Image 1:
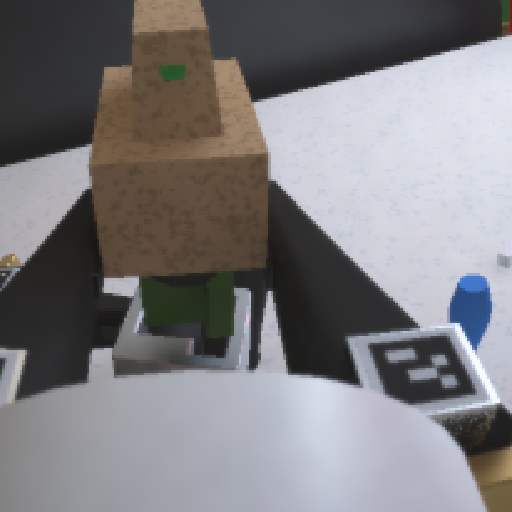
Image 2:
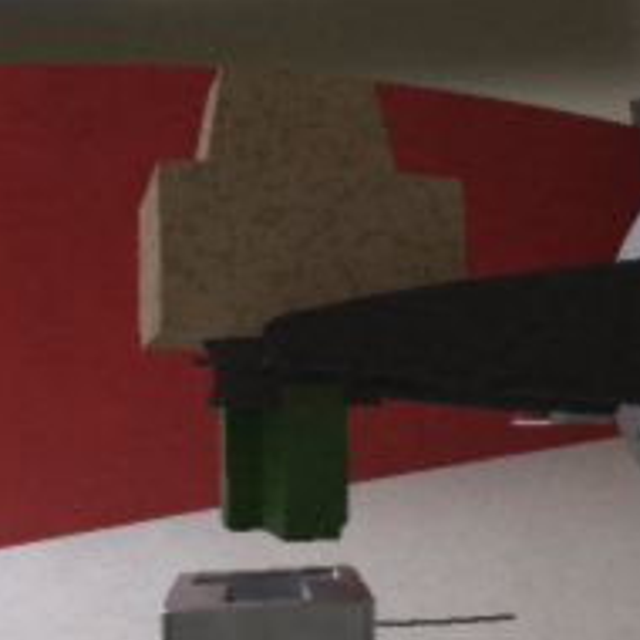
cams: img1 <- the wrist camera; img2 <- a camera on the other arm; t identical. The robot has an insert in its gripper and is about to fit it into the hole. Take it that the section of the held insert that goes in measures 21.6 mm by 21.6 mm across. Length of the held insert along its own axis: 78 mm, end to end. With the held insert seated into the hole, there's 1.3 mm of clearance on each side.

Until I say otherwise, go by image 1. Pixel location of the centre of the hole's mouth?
[184, 321]

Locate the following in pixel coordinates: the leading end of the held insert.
[186, 311]

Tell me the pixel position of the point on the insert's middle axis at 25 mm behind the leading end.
[182, 232]

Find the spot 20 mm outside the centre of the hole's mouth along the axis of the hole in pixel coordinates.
[182, 261]

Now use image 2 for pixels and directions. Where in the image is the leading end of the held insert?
[295, 533]

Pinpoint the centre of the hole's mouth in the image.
[266, 584]

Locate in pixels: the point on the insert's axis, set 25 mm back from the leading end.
[294, 383]

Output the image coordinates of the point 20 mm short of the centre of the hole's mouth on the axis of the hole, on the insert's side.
[260, 465]

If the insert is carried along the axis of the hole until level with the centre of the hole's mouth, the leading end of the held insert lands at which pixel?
[297, 581]

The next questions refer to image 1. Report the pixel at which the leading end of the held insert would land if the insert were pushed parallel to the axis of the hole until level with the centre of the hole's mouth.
[187, 334]

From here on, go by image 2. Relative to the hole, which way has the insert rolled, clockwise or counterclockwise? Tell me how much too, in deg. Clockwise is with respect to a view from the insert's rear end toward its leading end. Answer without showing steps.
13° counterclockwise

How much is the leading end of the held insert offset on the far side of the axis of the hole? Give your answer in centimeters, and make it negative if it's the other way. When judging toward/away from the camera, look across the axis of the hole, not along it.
0.18

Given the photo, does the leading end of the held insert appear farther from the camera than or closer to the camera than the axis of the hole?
Farther

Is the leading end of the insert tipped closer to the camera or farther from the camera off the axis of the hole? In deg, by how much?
0°

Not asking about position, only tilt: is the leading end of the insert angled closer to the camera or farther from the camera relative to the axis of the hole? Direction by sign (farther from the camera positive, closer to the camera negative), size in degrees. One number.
0

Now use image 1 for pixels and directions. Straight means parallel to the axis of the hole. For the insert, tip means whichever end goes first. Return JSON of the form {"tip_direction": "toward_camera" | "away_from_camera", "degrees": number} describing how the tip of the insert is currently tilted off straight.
{"tip_direction": "away_from_camera", "degrees": 2}

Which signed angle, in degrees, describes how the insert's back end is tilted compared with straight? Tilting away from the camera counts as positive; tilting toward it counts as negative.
-2°
